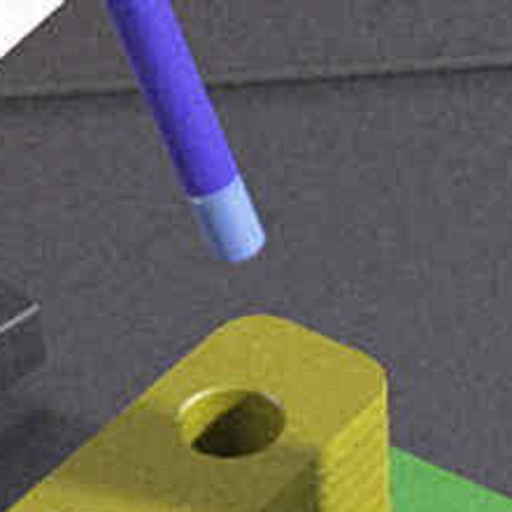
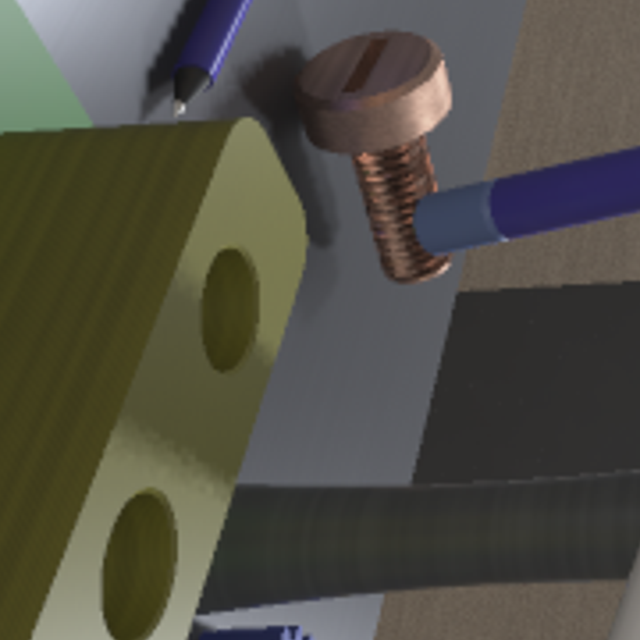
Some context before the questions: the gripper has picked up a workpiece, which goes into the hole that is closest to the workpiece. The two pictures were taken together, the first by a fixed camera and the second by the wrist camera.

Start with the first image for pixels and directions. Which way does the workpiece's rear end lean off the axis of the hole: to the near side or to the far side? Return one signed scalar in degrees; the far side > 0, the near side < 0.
9

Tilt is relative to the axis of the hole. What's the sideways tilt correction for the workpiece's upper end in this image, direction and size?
Right, 16°

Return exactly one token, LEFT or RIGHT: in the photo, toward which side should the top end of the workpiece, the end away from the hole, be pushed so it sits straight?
RIGHT

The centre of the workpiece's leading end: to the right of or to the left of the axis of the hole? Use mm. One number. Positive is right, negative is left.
2.8

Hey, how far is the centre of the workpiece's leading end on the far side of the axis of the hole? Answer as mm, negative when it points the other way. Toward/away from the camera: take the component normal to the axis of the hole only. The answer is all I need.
7.8

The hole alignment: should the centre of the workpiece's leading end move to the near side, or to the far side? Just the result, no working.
Near side
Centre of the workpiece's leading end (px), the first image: [240, 252]
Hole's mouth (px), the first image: [231, 421]
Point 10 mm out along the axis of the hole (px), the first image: [226, 362]
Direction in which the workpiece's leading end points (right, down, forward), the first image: [0.36, 0.76, 0.54]
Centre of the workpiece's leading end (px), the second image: [426, 225]
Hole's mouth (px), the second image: [231, 309]
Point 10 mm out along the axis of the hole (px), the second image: [319, 304]
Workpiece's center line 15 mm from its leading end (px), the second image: [539, 200]
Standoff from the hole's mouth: 21.3 mm
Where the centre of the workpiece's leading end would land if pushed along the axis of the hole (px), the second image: [243, 236]
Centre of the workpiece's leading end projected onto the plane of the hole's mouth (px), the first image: [249, 380]

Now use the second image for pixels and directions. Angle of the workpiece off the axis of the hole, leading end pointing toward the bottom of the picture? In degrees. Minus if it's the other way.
7
